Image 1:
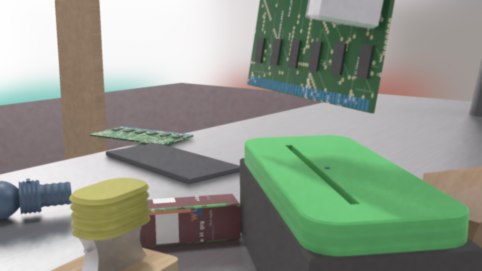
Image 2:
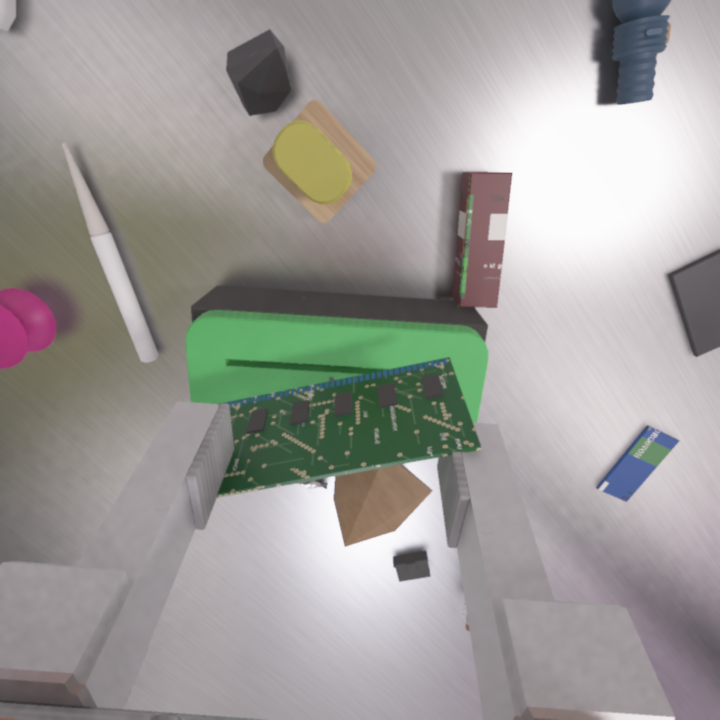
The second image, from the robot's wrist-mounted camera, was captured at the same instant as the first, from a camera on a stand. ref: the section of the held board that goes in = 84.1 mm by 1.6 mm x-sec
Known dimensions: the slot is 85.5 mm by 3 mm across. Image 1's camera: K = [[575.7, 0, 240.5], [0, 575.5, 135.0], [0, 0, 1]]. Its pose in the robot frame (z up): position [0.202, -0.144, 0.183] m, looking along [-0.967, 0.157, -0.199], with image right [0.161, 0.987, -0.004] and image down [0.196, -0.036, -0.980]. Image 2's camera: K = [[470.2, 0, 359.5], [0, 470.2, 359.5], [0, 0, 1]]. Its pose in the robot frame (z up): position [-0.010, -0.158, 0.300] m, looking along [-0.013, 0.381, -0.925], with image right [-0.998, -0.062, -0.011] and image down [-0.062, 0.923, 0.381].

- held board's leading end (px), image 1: [299, 96]
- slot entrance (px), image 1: [315, 168]
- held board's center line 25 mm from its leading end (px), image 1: [310, 28]
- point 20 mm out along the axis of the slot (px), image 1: [316, 116]
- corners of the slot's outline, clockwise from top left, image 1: [285, 145], [292, 145], [359, 203], [350, 203]
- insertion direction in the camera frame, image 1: [0.00, 0.98, 0.20]
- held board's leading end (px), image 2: [327, 383]
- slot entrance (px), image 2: [331, 368]
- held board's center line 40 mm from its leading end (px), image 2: [322, 468]
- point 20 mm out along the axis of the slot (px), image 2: [328, 391]
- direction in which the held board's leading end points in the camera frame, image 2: [-0.02, -0.53, 0.85]
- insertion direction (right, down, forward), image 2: [0.01, -0.38, 0.92]
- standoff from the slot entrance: 27.7 mm
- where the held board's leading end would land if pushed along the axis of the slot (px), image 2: [332, 353]
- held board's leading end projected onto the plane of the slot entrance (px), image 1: [298, 169]
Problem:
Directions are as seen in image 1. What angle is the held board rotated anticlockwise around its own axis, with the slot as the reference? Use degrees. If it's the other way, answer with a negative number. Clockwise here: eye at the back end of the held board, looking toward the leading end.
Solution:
16.4
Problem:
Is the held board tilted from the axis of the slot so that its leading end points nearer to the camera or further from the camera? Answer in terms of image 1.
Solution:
nearer
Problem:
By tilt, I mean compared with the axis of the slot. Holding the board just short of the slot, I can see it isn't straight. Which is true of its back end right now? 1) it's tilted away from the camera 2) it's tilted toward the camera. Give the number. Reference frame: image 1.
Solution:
1
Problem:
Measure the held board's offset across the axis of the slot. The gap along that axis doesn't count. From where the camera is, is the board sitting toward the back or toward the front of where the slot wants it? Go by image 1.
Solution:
front
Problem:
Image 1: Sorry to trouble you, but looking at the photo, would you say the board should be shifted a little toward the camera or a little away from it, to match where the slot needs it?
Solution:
away
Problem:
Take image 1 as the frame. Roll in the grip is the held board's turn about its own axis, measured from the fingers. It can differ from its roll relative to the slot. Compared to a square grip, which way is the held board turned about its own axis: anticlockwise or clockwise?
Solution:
anticlockwise
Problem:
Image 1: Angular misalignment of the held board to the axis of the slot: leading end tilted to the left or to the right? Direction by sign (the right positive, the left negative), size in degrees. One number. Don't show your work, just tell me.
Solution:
-8.3
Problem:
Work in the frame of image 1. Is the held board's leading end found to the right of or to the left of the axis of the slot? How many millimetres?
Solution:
left, 6.5 mm
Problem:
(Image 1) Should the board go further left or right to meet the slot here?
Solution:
right
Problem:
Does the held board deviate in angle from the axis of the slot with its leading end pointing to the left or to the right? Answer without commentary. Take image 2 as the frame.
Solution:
left
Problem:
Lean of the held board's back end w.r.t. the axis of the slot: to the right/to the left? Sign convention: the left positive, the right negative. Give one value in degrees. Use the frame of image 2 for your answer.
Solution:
-3.7
